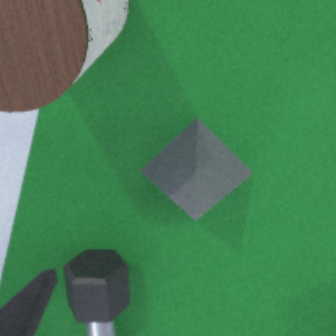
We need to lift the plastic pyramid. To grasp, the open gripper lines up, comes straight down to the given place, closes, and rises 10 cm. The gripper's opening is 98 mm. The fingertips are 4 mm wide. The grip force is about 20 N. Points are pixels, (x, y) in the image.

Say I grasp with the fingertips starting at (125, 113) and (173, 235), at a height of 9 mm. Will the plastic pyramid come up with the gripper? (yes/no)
no
